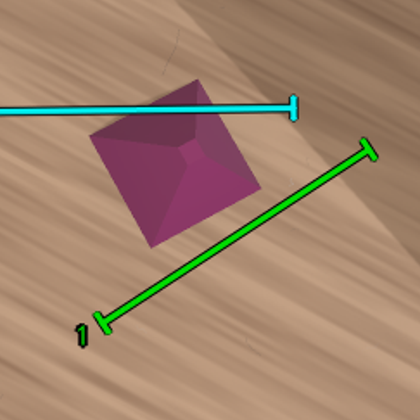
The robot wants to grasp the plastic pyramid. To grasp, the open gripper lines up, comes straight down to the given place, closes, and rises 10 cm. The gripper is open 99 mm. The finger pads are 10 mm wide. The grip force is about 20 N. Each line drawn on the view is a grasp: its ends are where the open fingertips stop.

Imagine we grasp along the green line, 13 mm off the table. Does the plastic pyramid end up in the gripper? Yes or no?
No
